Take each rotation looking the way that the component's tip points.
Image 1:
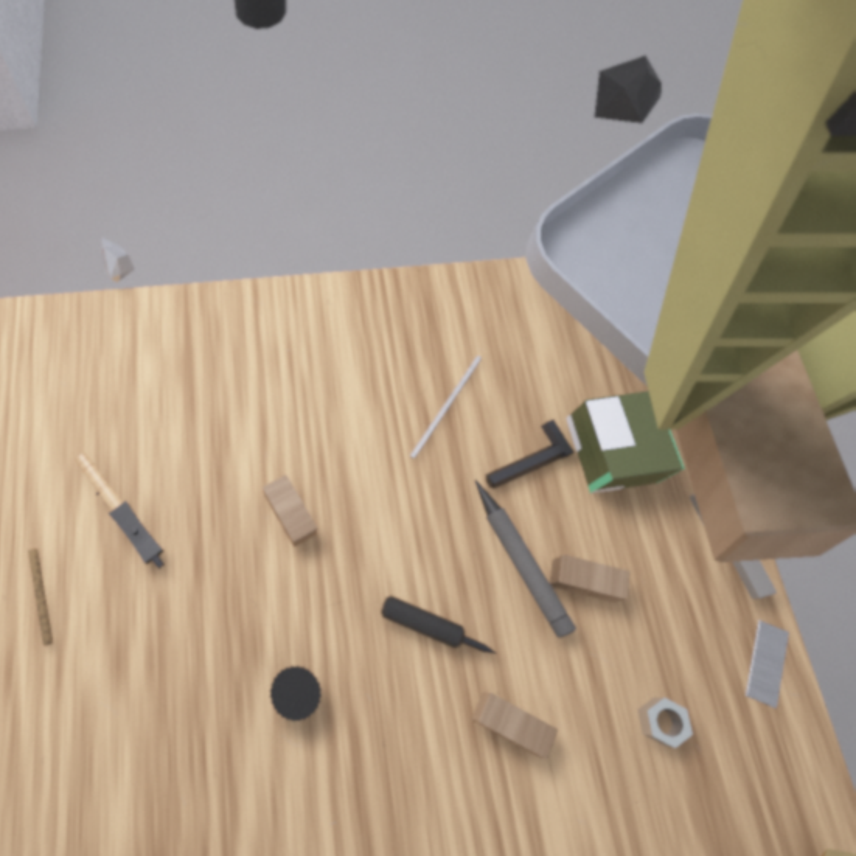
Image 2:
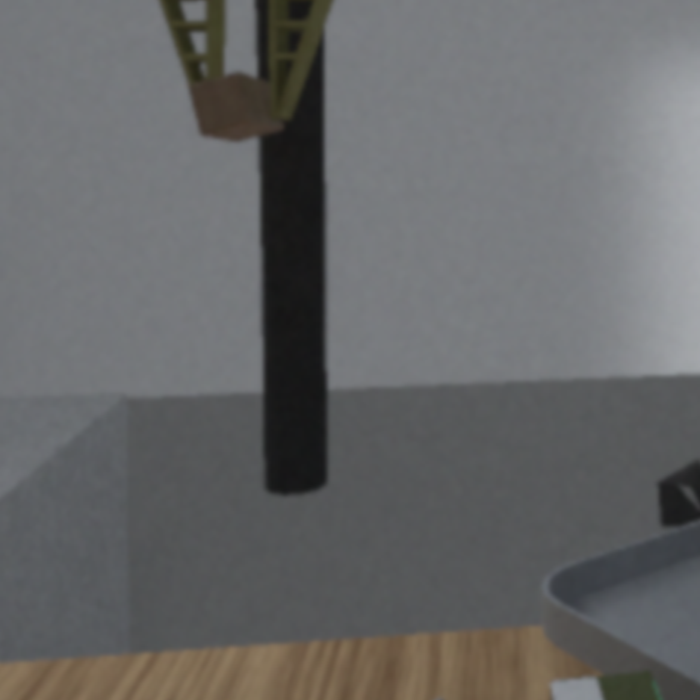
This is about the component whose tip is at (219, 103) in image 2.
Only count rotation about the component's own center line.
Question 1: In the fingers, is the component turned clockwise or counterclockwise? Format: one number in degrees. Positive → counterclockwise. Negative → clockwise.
-16
